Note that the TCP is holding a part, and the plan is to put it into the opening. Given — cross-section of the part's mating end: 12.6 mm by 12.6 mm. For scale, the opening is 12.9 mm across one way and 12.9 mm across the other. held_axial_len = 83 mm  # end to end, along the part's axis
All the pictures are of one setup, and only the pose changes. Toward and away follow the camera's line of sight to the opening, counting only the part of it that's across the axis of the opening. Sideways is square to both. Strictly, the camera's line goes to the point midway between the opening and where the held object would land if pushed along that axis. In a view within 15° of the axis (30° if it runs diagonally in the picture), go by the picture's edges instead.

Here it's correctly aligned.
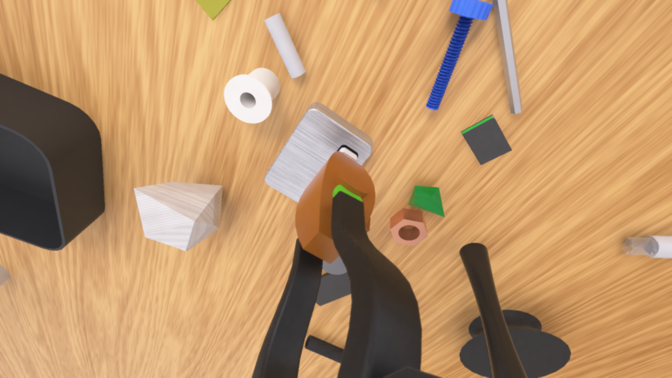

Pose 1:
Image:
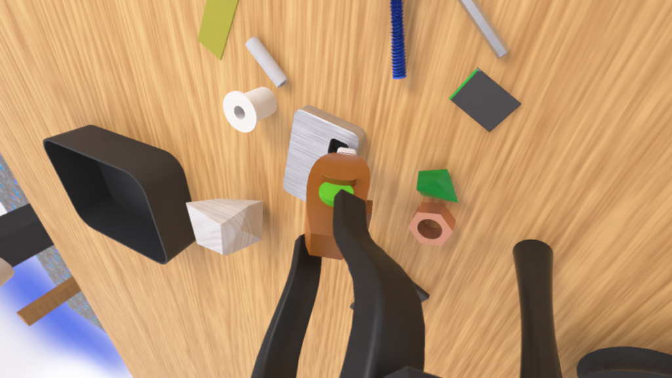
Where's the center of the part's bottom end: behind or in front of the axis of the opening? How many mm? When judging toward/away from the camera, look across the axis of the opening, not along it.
in front, 3.3 mm

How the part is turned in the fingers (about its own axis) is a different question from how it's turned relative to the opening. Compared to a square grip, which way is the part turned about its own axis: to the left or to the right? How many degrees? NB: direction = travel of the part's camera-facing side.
left, 28.3°

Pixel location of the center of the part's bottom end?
[346, 156]

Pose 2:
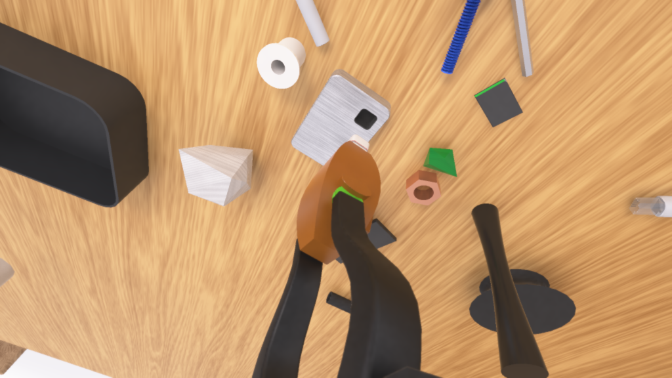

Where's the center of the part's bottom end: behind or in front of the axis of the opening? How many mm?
in front, 1.7 mm

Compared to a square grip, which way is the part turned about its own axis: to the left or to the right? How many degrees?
0.0°

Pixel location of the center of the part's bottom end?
[357, 144]

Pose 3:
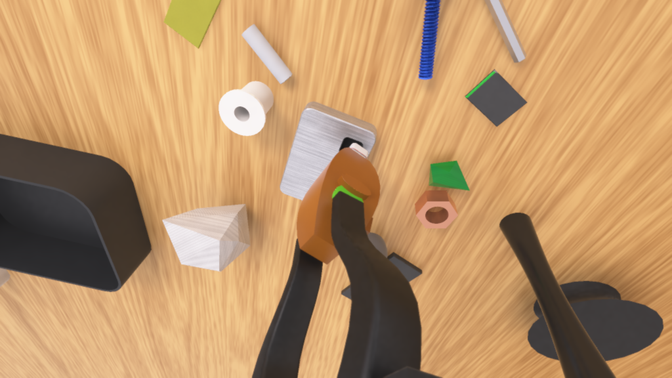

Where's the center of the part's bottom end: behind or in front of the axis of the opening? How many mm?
behind, 1.1 mm

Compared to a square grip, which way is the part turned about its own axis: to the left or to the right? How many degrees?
left, 1.0°

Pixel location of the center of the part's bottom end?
[356, 152]
